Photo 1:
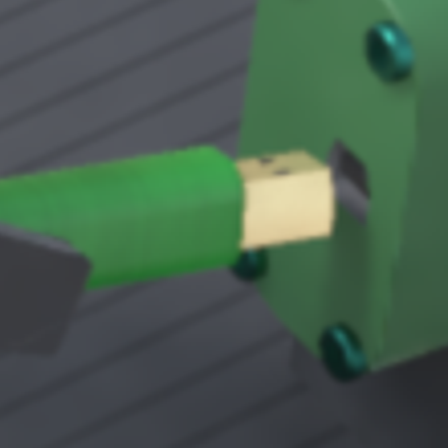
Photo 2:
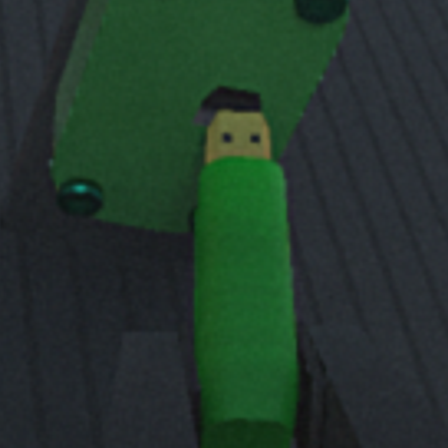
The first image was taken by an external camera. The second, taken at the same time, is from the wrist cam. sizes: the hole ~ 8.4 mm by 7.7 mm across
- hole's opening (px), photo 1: (348, 179)
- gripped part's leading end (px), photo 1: (315, 190)
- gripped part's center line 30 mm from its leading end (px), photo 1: (80, 228)
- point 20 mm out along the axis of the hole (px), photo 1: (199, 228)
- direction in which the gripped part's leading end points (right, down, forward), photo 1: [0.91, -0.14, 0.38]
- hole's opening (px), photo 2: (230, 109)
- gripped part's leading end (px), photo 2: (237, 132)
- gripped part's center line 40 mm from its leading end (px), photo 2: (244, 365)
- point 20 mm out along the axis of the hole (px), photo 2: (241, 222)
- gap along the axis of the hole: 5 mm
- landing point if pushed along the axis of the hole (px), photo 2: (235, 107)
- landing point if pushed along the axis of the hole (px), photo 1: (351, 178)
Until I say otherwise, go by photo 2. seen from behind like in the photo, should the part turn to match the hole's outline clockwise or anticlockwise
clockwise
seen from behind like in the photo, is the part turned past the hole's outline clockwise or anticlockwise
anticlockwise
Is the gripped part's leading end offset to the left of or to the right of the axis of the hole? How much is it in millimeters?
right, 1 mm
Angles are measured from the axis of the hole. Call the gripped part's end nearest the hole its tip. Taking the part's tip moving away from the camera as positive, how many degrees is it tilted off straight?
7°
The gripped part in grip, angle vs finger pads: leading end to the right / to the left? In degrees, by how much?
right, 5°
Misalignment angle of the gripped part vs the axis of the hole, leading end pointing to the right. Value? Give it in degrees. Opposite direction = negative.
3
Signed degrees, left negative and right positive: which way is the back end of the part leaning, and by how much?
-3°
